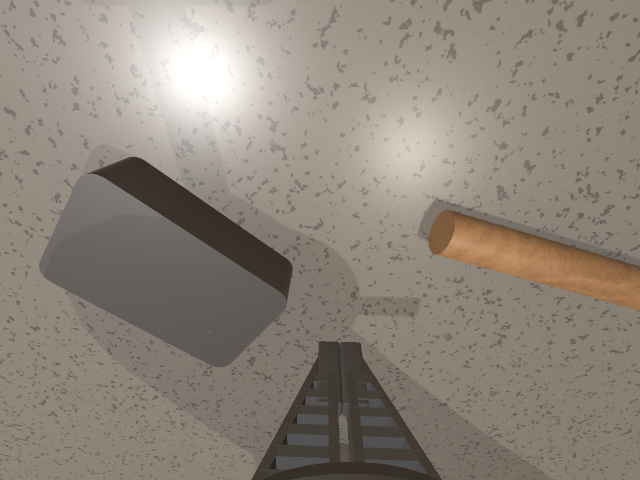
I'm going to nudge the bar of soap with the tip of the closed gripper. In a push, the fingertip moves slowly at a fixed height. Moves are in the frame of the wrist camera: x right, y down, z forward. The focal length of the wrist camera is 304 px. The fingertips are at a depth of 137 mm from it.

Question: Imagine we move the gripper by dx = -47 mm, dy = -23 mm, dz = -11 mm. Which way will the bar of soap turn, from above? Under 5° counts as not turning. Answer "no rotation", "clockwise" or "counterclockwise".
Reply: no rotation
